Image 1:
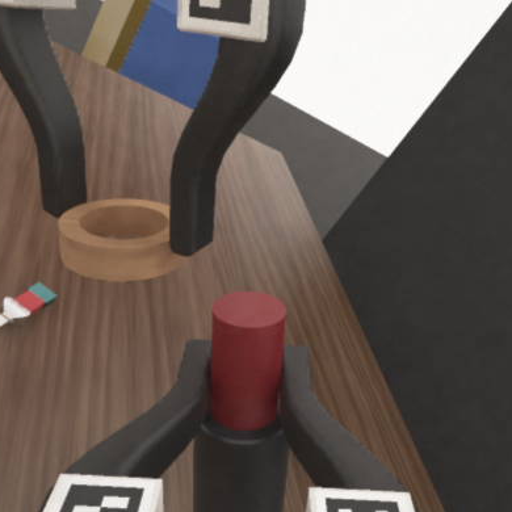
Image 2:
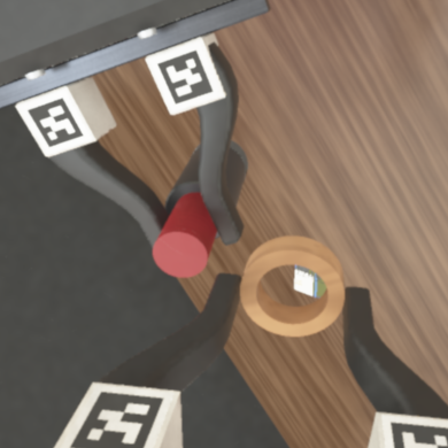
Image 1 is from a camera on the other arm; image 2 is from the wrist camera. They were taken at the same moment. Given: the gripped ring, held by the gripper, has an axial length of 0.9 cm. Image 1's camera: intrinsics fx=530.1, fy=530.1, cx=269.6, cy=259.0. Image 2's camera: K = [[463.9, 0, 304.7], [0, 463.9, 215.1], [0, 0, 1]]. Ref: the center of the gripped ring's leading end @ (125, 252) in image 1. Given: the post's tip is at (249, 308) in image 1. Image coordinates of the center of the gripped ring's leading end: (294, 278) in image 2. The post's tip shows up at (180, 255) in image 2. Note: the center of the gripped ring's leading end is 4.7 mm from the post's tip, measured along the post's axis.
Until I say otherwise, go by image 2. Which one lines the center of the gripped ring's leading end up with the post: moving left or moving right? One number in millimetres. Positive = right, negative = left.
-35
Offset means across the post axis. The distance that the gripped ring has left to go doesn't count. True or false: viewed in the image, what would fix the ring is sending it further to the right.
False
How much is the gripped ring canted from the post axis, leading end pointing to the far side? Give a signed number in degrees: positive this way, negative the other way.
1.4
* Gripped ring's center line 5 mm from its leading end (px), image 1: (125, 234)
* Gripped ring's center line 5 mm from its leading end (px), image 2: (292, 288)
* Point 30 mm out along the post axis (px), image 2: (151, 320)
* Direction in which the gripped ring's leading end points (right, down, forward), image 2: [0.05, -0.44, 0.90]
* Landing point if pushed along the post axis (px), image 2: (294, 269)
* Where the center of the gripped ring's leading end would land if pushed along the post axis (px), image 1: (126, 269)
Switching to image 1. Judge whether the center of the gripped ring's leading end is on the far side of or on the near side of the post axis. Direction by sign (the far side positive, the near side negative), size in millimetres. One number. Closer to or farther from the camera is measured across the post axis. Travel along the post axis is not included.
21
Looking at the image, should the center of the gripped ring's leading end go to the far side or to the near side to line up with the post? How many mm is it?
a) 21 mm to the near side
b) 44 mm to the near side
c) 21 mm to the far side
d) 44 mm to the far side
a
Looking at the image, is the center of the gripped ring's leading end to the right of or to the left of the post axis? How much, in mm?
Left, 29 mm
